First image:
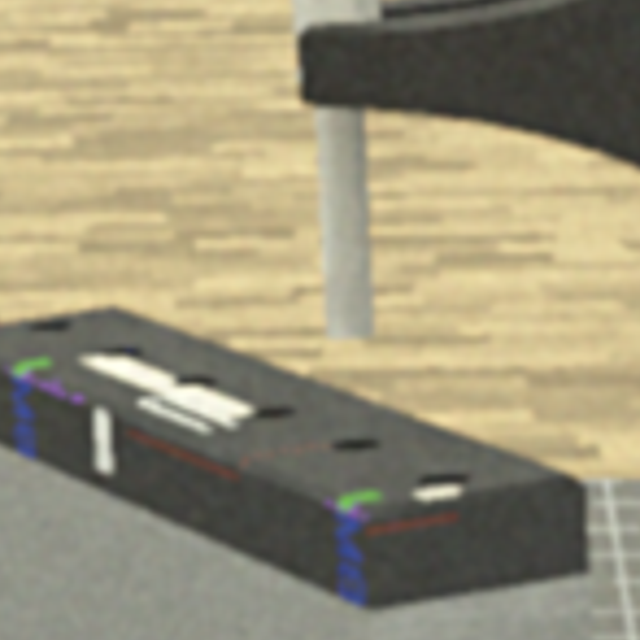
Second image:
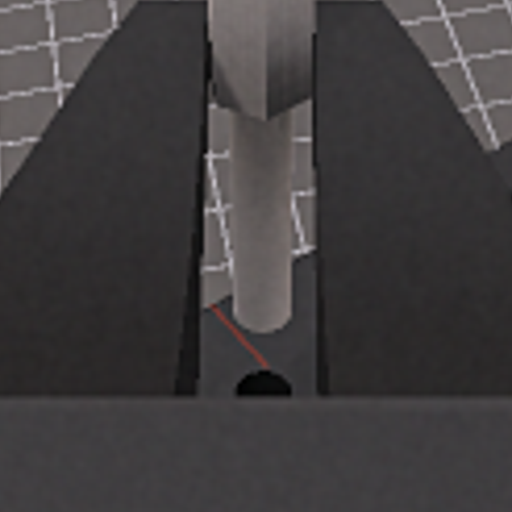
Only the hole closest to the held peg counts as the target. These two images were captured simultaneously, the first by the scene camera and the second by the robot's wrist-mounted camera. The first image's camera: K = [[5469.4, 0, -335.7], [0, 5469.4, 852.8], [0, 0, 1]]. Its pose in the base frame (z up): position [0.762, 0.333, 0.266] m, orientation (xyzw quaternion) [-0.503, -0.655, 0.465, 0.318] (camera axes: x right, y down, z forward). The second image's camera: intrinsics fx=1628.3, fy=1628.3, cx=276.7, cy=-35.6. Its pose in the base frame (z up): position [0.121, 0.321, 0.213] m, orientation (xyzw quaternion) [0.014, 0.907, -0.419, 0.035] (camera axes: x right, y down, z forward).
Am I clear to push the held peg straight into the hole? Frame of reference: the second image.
Yes. It's lined up and straight, so guide it straight in.

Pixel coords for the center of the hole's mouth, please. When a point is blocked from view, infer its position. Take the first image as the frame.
(355, 445)

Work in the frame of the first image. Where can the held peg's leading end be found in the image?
(350, 335)

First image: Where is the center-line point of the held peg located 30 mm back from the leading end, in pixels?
(339, 87)

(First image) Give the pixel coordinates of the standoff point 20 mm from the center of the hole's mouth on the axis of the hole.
(348, 282)

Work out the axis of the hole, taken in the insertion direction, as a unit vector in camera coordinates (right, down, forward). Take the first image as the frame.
[0.08, 0.96, 0.28]

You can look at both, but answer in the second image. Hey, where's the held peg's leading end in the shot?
(262, 309)

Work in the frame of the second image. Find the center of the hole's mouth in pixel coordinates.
(263, 394)

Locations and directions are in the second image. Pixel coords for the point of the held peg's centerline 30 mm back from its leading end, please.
(260, 89)

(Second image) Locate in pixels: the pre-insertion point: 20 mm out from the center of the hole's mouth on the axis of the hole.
(262, 266)

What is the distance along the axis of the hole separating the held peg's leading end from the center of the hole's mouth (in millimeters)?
13.5 mm

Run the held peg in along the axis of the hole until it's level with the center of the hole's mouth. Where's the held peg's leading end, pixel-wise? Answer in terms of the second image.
(263, 394)

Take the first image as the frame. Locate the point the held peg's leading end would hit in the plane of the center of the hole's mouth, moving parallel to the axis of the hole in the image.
(355, 445)
